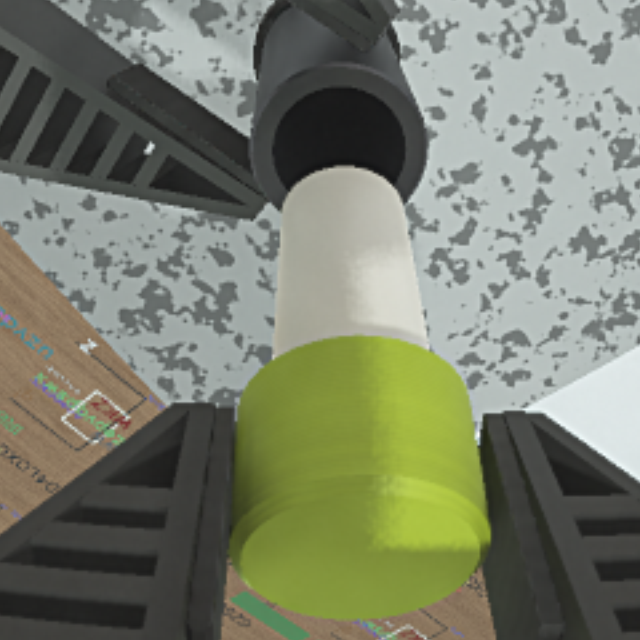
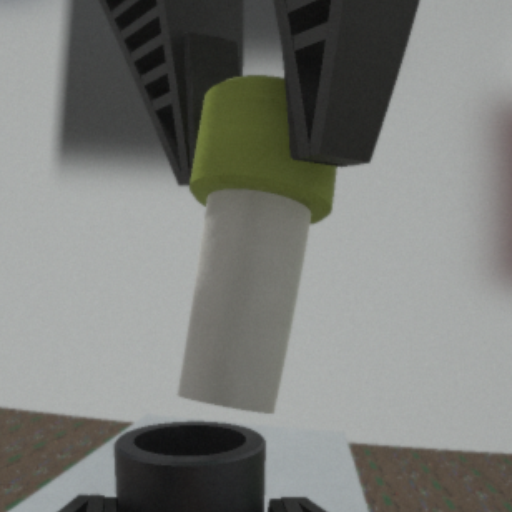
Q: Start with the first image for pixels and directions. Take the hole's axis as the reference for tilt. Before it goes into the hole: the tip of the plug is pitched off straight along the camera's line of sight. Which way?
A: Toward the lens
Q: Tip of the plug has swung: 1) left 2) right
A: 2
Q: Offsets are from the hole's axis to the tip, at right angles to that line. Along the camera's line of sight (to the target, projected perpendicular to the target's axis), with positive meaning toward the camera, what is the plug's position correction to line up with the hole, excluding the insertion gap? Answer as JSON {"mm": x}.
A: {"mm": 6.6}
